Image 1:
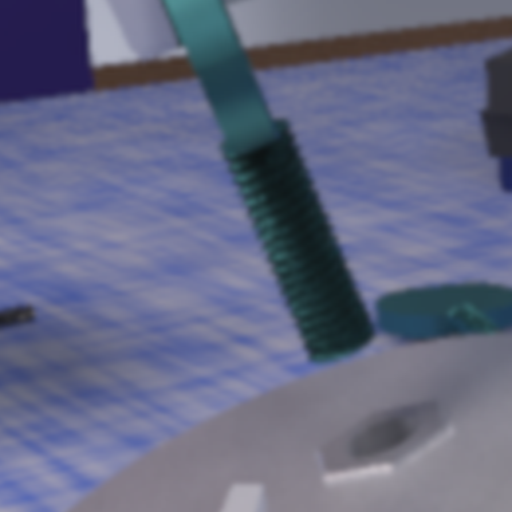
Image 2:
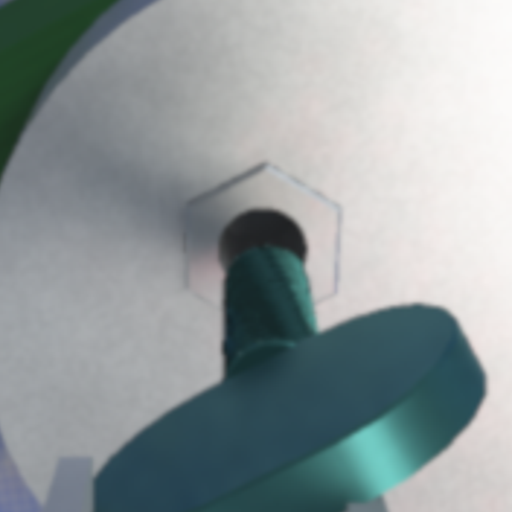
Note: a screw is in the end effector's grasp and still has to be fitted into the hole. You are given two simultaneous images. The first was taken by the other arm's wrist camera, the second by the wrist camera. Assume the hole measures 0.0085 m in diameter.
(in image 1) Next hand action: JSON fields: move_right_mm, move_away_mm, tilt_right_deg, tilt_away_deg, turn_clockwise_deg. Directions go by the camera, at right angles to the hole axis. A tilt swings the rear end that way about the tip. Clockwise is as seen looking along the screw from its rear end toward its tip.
{"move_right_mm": 0.0, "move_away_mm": 0.0, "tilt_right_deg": 0, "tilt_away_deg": 0, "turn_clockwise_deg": 0}
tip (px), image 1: [343, 347]
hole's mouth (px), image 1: [381, 437]
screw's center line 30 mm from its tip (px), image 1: [231, 82]
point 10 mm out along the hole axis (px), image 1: [347, 355]
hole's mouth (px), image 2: [262, 250]
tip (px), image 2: [265, 287]
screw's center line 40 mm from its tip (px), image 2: [281, 473]
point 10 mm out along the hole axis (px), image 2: [265, 283]
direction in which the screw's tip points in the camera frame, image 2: [0.00, -0.31, 0.95]
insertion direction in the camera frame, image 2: [0.00, -0.31, 0.95]
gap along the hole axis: 11 mm
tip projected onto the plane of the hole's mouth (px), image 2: [262, 250]
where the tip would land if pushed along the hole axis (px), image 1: [381, 437]
